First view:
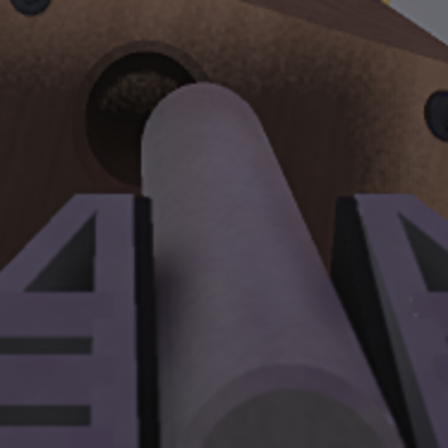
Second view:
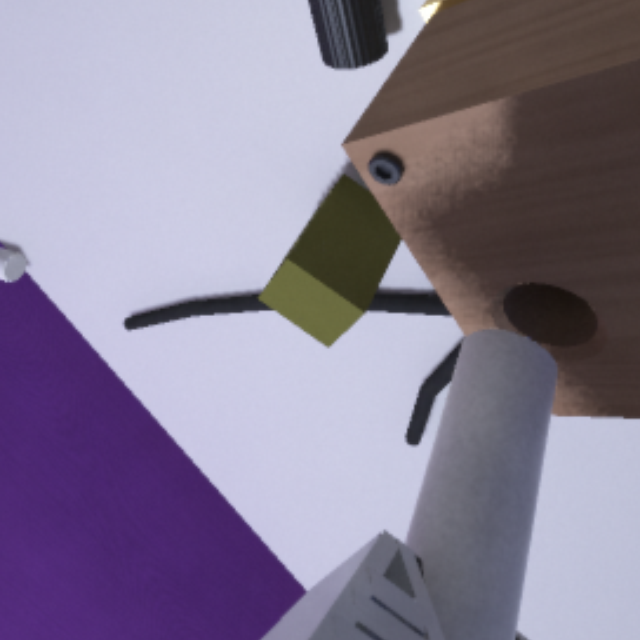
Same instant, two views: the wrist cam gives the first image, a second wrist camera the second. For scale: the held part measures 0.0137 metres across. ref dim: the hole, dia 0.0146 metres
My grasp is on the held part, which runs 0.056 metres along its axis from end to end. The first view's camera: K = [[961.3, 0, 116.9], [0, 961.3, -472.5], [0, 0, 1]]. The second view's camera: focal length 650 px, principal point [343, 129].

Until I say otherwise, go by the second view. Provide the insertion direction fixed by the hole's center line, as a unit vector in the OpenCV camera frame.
[0.40, -0.56, 0.72]

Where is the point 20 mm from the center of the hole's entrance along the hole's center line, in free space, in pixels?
[521, 438]

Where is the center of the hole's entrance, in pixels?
[547, 323]

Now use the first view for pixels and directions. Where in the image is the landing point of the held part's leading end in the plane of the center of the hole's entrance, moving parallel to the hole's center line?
[191, 119]

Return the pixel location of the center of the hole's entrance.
[146, 122]

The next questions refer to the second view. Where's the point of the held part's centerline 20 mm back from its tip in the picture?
[478, 493]

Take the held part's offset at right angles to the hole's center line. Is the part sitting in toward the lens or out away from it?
in

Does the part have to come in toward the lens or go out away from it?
out

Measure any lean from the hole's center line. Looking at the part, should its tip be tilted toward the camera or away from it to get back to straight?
away

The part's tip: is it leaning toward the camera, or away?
toward

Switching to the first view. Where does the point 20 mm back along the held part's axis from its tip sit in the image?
[222, 230]

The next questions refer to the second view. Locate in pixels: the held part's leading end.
[509, 355]

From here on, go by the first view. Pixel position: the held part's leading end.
[203, 151]

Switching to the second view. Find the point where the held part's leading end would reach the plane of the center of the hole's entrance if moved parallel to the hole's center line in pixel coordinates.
[523, 301]

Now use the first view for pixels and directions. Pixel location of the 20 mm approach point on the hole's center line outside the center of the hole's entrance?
[164, 191]

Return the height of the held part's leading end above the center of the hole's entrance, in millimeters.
10.4

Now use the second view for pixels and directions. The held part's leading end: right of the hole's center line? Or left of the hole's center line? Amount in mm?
4.1 mm left

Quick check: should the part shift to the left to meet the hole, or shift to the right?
It should shift to the right.

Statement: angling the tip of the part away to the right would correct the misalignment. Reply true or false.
true

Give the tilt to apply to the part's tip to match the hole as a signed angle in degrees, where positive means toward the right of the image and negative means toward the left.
+2°

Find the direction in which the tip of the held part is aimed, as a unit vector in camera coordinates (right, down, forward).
[0.37, -0.61, 0.70]

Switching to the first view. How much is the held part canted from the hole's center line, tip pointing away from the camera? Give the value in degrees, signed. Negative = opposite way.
2

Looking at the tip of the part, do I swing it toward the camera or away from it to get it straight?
Toward
